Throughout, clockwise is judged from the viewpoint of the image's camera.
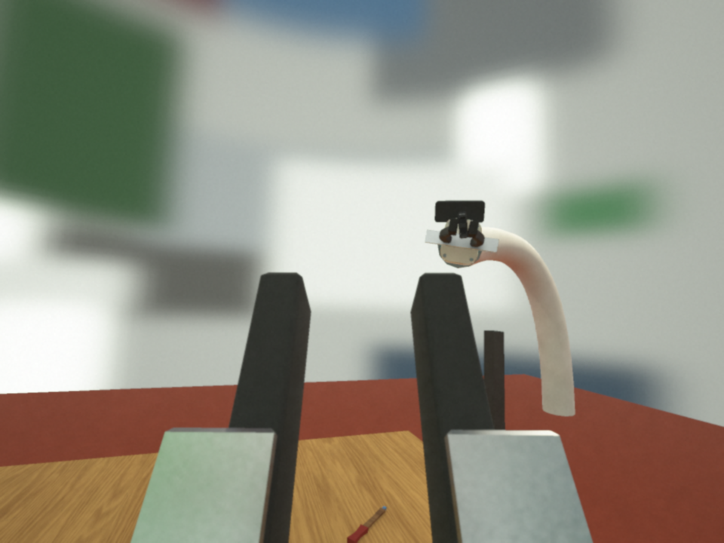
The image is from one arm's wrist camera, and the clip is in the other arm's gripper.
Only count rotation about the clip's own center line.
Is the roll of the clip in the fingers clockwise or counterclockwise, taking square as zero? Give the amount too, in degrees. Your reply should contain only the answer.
Counterclockwise, 13°

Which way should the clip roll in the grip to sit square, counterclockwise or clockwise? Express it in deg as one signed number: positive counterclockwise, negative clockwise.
-13

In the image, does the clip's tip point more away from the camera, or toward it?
Toward
